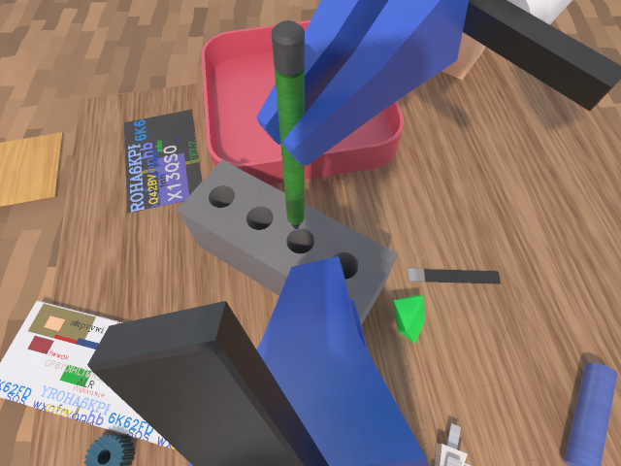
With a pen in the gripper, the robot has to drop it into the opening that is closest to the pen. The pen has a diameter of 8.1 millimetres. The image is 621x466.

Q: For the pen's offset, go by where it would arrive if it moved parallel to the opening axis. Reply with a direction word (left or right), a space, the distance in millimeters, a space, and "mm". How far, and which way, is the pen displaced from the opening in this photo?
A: left 1.6 mm
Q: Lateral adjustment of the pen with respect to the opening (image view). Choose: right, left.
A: Right
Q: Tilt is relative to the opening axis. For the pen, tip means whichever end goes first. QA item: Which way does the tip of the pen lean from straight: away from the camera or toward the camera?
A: The tip leans 3° away from the camera.
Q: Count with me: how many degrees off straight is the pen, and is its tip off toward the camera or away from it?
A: 3 degrees, away from the camera.
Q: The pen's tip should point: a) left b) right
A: b
